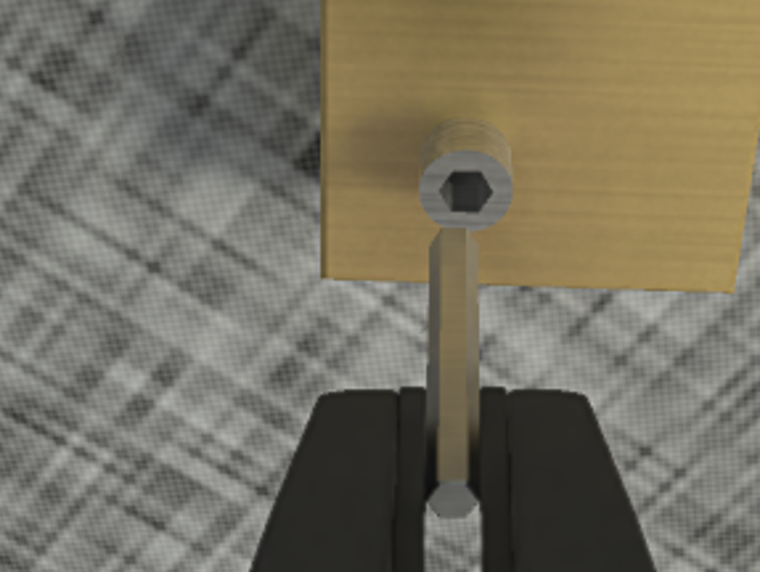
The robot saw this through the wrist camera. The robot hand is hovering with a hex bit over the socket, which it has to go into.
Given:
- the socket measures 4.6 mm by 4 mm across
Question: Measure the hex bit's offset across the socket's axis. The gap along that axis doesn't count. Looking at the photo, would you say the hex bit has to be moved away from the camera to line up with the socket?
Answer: No

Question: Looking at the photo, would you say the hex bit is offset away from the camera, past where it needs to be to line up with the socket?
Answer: Yes

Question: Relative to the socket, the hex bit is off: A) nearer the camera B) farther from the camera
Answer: B

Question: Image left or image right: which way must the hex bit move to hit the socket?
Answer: Image right

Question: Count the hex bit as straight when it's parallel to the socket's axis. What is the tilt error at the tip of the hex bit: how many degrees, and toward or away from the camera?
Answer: 3° toward the camera

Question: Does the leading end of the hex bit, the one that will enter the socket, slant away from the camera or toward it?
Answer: toward

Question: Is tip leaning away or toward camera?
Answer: toward
